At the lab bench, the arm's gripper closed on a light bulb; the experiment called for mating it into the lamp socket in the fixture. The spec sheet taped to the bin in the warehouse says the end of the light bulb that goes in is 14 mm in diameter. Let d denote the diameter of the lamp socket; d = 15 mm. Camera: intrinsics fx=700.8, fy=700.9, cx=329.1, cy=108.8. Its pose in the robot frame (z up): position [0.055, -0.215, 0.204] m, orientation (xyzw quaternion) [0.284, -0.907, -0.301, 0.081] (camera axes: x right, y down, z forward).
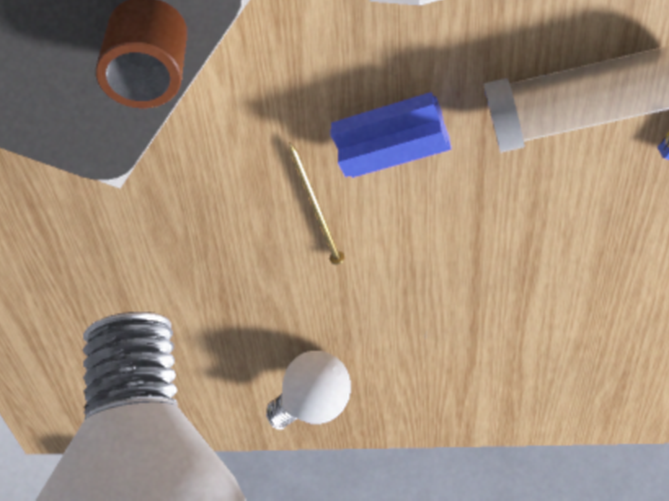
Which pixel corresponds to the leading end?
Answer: [128, 327]
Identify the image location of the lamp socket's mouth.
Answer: [138, 77]
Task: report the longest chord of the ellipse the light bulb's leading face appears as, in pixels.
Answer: 87
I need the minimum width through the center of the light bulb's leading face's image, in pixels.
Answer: 31
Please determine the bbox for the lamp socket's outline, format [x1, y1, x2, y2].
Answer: [106, 52, 170, 101]
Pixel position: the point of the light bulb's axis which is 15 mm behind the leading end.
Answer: [131, 425]
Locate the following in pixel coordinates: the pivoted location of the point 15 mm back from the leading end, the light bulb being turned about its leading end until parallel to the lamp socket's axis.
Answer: [114, 418]
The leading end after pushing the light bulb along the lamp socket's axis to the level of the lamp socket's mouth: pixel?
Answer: [168, 65]
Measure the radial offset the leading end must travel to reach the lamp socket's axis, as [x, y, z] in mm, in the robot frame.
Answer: [4.4, 6.7, 0.6]
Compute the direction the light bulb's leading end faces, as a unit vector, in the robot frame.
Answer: [0.35, -0.11, -0.93]
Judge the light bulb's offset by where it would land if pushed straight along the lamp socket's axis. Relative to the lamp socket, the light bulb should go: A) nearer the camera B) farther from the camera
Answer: B
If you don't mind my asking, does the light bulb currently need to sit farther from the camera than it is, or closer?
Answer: farther
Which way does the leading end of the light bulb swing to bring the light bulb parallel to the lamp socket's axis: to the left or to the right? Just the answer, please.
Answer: Right
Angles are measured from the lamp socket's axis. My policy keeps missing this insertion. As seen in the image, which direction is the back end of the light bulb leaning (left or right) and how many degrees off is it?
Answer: Right, 10 degrees
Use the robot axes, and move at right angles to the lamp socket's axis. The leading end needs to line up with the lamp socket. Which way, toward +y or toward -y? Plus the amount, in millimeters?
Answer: 6.7 mm +y
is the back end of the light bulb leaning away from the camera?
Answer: yes
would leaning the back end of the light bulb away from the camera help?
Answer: no
